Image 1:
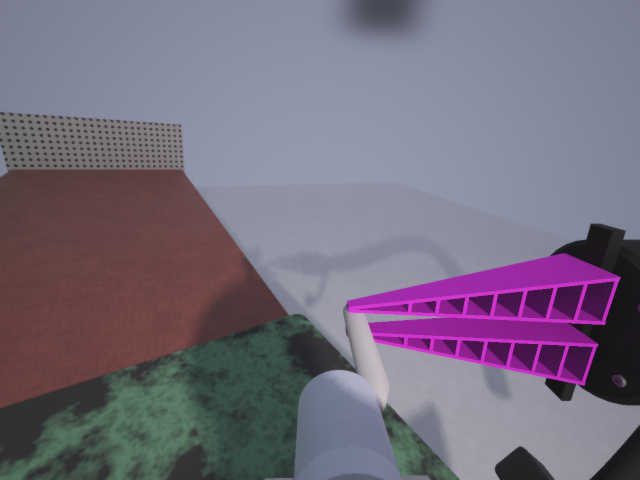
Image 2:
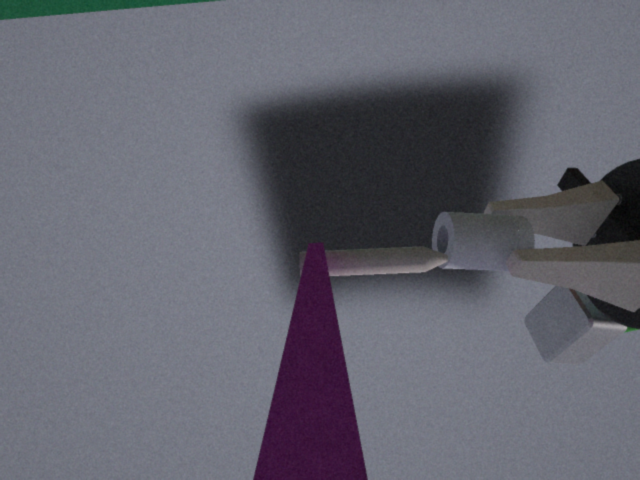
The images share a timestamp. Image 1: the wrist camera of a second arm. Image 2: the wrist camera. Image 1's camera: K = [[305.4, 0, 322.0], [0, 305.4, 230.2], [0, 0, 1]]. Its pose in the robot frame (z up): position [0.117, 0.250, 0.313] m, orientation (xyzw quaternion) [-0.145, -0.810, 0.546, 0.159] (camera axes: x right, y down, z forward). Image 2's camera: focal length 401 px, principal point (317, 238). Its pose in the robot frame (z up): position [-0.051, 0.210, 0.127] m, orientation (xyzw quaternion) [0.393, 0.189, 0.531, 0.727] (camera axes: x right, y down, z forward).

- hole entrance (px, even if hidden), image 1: (337, 406)
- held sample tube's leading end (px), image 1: (381, 409)
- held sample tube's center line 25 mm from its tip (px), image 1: (365, 353)
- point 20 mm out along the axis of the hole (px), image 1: (333, 366)
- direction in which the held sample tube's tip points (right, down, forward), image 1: [0.06, 0.29, -0.96]
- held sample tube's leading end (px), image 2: (447, 258)
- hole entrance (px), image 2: (442, 240)
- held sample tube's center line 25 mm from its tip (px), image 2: (380, 261)
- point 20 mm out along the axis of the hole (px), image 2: (393, 237)
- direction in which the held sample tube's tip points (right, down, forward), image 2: [1.00, -0.05, -0.04]
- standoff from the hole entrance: 2.5 mm
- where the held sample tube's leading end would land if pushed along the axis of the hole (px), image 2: (453, 258)
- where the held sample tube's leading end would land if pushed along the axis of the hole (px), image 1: (383, 415)
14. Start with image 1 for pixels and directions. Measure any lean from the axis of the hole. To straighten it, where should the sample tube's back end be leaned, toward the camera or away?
It should be leaned away from the camera.
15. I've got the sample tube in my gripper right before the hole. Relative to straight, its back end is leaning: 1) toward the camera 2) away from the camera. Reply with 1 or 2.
1
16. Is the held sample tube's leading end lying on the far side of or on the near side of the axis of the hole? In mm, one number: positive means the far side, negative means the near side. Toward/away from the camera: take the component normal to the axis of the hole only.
6.0
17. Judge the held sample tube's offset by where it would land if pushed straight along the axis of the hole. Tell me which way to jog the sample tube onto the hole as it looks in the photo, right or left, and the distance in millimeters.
Left, 12.2 millimeters
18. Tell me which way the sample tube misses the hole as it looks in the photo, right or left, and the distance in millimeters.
Right, 12.2 millimeters
